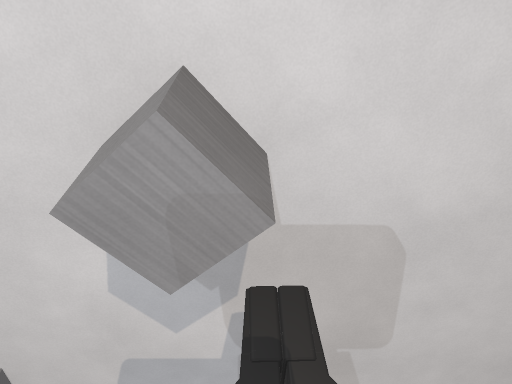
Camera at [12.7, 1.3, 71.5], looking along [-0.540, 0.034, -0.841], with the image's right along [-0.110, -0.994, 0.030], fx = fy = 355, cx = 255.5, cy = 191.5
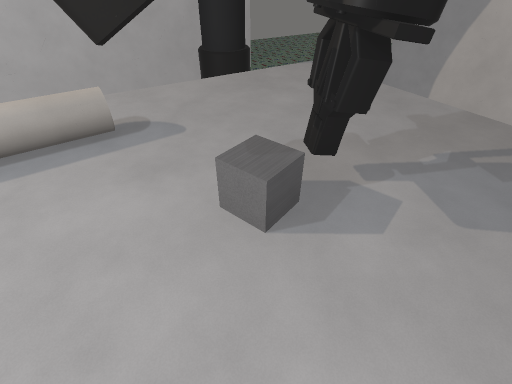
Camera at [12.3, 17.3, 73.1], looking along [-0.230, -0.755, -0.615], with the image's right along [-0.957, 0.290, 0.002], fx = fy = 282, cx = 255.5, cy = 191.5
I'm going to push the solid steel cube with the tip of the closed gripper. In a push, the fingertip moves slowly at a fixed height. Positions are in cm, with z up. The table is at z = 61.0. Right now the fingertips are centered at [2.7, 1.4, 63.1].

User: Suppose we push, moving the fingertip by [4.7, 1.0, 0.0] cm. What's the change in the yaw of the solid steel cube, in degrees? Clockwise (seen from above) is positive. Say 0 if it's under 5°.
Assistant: -21

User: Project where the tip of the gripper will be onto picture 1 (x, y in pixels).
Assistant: [226, 193]

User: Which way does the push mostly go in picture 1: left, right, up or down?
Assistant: up

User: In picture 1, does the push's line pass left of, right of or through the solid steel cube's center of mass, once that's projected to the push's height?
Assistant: Right of it
